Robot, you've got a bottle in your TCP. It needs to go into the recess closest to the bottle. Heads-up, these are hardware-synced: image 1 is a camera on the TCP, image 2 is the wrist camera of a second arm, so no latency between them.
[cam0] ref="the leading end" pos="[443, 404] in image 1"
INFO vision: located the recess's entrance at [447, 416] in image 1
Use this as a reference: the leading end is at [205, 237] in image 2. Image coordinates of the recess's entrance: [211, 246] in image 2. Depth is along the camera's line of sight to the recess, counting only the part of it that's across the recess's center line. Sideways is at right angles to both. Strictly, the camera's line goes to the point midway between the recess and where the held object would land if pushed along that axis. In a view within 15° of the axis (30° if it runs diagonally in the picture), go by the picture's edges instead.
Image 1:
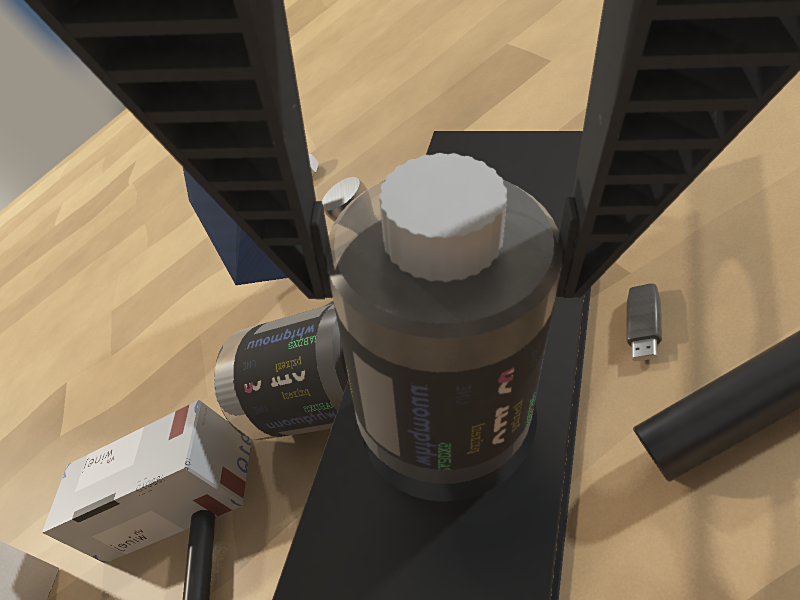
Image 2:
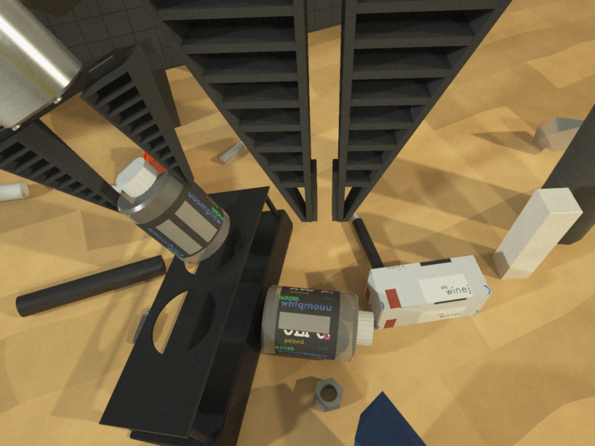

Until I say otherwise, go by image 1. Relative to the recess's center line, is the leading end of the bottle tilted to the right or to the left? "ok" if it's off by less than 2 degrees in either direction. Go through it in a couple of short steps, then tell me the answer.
Leading end at [443, 404]
50 mm back along its center line: [442, 288]
If it were straight, that would be at [411, 291]
The difference has a component of 30.8 px to the right
At about 4.44 px/mm, that's 30.8 / 4.44 = 6.9 mm
Its back end leans asin(6.9 / 50) = 8° that way, so its leading end points to the left
Final answer: left
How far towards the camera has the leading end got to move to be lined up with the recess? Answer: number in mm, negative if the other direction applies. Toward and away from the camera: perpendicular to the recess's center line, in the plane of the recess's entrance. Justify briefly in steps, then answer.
Image 1: leading end at [443, 404], recess at [447, 416]
Image 2: leading end at [205, 237], recess at [211, 246]
Let g be the gap along the axis, d the offset away from image 1's camera, and s the offset to the right in image 1
s ≈ -0.4 mm
In image 1 it looks 3.6 mm out along the axis: 0.51 g + 0.86 d = 3.6
In image 2 it looks 8.8 mm out along the axis: 0.77 g - 0.58 d + 0.26 s = 8.8
Solving: g = 10.2 mm, d = -1.8 mm
Final answer: -1.8
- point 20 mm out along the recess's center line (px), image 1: [437, 380]
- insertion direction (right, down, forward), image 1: [0.19, 0.63, 0.75]
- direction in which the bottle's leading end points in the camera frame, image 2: [0.49, 0.58, 0.65]
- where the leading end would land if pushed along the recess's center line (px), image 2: [212, 245]
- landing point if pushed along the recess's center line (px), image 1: [447, 422]
